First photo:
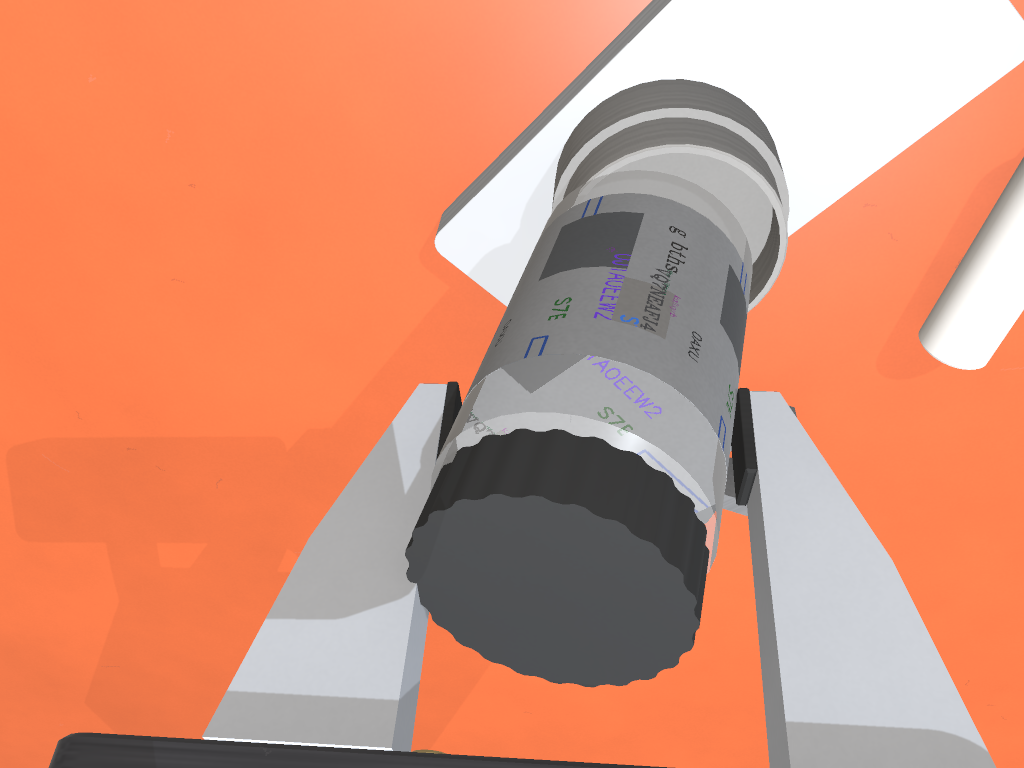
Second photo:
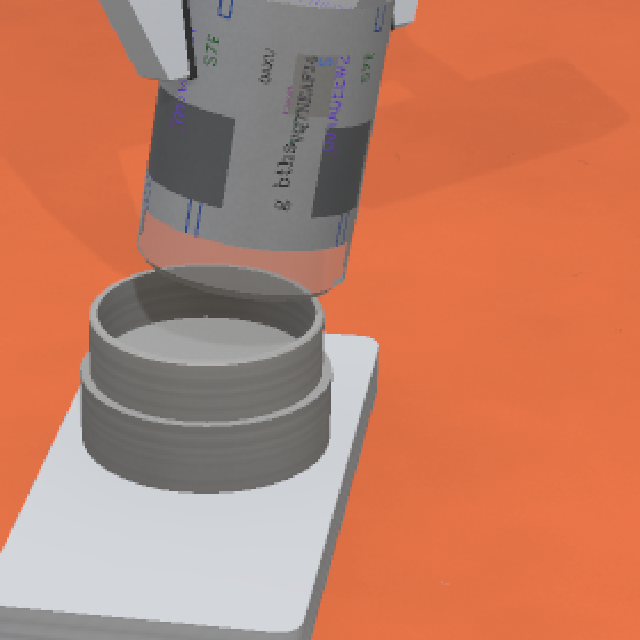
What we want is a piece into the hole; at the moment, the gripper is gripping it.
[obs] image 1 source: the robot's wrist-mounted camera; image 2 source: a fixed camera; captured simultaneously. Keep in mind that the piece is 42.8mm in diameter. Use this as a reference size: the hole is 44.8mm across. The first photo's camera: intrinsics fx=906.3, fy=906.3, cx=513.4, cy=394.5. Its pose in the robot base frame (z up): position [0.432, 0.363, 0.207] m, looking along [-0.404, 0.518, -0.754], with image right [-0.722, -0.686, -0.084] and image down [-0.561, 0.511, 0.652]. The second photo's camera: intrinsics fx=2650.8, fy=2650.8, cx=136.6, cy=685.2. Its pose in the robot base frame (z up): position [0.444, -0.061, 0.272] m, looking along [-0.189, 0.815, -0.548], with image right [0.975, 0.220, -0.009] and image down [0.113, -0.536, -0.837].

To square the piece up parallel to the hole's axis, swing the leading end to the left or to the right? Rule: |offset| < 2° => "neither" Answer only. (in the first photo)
Left
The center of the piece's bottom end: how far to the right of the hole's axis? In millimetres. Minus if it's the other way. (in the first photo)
-6
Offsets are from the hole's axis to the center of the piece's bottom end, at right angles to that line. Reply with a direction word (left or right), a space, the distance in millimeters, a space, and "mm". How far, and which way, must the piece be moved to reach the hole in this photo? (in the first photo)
right 6 mm
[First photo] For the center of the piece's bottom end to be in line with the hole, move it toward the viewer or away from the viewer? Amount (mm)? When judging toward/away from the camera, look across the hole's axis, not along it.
4 mm away
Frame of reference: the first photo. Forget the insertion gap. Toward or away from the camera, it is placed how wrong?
Too much toward the camera
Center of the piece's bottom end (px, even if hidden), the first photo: (644, 262)
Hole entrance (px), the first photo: (671, 251)
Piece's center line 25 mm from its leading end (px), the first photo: (623, 336)
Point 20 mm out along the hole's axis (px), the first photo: (675, 305)
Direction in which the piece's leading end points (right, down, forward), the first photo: [0.26, -0.64, 0.72]
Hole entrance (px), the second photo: (206, 311)
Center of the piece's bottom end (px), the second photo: (239, 267)
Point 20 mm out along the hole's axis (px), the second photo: (207, 220)
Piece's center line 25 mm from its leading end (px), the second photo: (259, 147)
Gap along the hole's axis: 9 mm
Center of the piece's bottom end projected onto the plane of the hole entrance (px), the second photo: (239, 309)
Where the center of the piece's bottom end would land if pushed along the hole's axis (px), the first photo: (643, 238)
